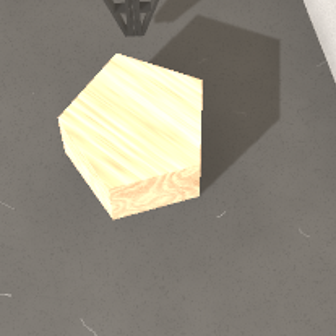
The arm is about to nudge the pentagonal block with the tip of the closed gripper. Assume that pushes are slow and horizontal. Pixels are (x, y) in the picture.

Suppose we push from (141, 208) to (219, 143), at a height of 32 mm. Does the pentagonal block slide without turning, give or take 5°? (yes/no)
no
